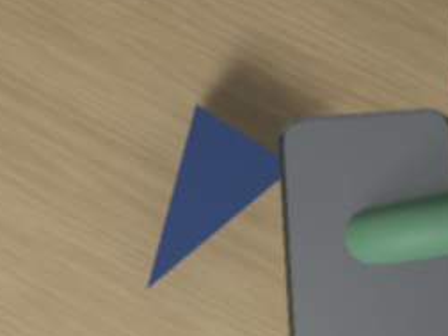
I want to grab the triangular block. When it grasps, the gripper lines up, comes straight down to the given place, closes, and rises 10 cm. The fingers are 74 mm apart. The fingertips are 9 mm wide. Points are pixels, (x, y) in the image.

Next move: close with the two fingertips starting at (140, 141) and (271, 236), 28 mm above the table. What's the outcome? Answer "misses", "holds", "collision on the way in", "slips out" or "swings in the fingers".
holds
